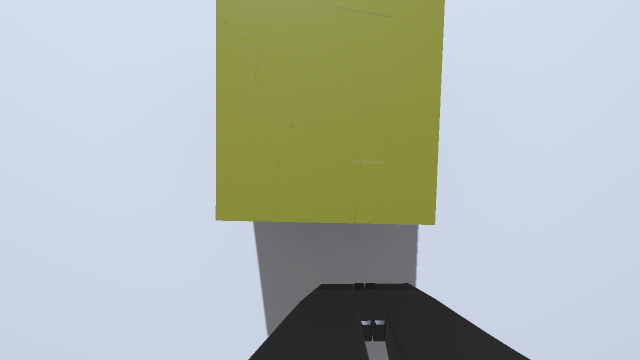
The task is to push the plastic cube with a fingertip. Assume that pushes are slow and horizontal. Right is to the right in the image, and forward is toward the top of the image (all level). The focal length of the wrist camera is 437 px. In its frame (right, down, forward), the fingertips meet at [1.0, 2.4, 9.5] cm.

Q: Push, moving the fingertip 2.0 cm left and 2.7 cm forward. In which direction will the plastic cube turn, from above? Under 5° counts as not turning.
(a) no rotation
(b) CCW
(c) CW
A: c

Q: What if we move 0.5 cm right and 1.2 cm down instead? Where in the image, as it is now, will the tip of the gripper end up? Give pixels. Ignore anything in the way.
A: [381, 274]
